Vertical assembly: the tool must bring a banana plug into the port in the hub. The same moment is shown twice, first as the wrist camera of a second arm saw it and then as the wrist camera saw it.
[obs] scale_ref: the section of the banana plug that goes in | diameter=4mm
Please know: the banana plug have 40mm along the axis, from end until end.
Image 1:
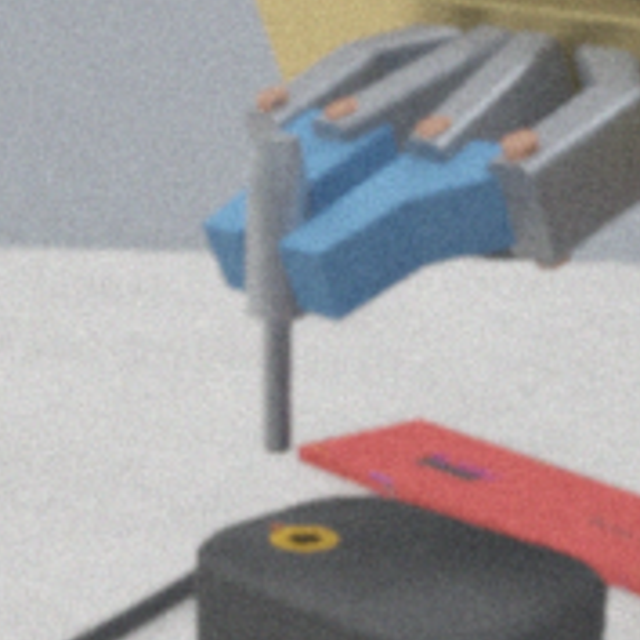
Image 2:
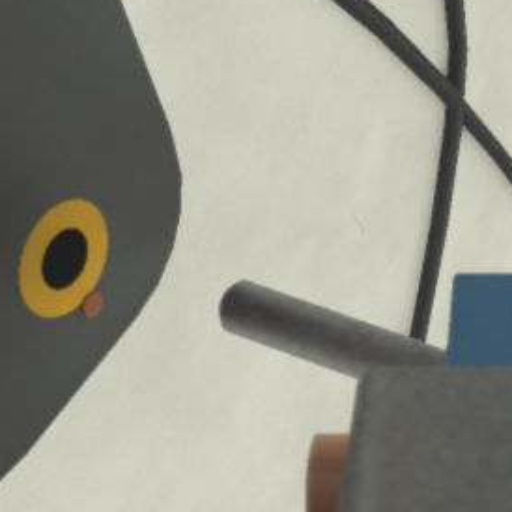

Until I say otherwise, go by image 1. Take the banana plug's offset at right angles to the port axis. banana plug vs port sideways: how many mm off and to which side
3.7 mm, left
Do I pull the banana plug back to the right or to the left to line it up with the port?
right
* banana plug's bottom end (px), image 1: (276, 451)
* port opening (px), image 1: (304, 538)
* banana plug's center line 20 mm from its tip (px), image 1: (277, 299)
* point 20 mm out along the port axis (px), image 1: (306, 390)
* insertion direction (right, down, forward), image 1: [-0.02, 0.96, 0.29]
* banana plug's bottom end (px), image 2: (230, 303)
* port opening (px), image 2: (64, 258)
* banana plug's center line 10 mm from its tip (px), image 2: (349, 346)
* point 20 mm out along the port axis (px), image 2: (300, 344)
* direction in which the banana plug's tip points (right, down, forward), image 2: [-0.91, -0.31, 0.27]
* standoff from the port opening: 11.7 mm
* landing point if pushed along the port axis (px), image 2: (99, 256)
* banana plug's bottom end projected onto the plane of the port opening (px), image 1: (275, 538)
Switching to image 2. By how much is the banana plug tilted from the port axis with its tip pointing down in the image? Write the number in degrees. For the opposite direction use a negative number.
0
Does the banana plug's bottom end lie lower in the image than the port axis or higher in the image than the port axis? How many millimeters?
1.0 mm higher
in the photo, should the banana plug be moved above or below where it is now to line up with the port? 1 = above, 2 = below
2
